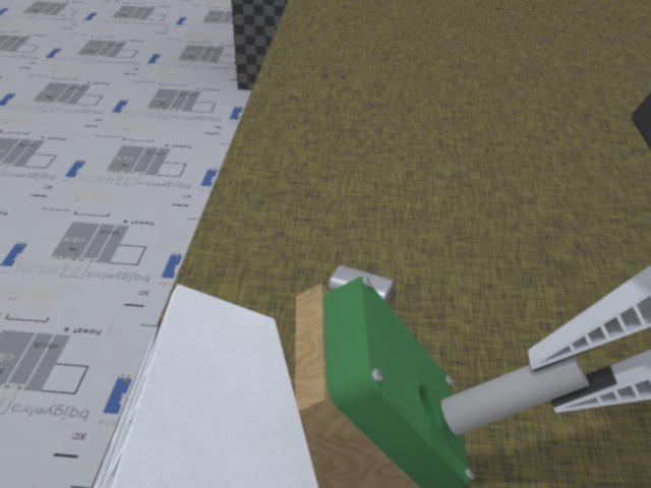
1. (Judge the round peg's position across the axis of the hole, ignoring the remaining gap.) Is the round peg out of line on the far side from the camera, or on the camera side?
On the camera side, 2.6 mm.

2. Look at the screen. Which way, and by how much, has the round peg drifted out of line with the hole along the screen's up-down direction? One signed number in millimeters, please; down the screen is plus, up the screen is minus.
+8.4 mm

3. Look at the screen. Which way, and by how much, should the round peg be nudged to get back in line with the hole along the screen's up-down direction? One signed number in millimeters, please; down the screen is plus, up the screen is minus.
-8.4 mm
